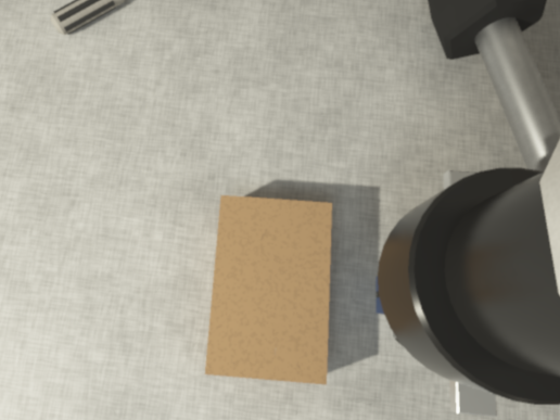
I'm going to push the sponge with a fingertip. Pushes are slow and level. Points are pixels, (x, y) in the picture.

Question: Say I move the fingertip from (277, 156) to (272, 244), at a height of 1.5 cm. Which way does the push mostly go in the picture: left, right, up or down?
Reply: down

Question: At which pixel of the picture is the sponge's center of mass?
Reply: (269, 286)

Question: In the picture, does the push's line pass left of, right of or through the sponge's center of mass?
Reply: Through it

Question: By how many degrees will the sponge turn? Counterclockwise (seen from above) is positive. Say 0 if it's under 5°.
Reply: 0
